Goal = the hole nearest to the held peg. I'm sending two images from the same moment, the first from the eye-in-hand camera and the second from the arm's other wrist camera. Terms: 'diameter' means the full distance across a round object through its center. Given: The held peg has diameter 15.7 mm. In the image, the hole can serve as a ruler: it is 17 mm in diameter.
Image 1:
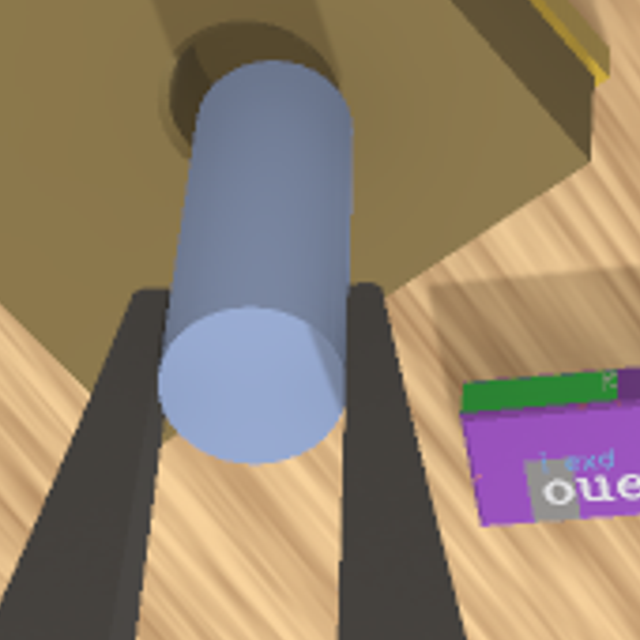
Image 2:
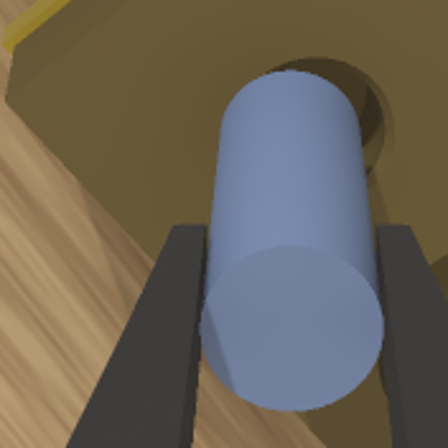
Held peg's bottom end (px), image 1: [274, 130]
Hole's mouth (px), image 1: [249, 105]
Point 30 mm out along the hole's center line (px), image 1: [199, 258]
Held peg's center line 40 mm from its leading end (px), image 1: [255, 353]
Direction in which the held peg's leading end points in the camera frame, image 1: [0.00, -0.46, 0.89]
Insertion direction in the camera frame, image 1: [0.10, -0.46, 0.88]
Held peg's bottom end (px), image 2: [290, 137]
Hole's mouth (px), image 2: [312, 136]
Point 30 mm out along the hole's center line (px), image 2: [349, 251]
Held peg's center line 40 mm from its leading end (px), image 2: [291, 302]
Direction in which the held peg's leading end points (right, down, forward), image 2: [0.00, -0.30, 0.95]
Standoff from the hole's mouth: 0.3 cm
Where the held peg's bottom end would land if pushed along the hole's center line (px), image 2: [287, 127]
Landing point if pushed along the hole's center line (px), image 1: [278, 116]
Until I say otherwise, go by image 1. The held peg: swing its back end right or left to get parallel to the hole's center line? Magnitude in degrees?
Left, 6°
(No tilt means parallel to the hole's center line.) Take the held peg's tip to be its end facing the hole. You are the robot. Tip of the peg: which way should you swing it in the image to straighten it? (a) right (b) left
a
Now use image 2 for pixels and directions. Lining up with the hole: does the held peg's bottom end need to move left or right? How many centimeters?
Right, 0.2 cm
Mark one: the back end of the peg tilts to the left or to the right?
left
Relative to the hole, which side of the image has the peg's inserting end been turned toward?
Right
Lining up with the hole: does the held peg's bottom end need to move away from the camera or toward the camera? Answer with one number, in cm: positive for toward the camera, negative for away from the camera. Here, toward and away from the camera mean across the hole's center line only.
-0.2
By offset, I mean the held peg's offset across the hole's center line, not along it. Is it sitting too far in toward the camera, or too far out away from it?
Too far in toward the camera
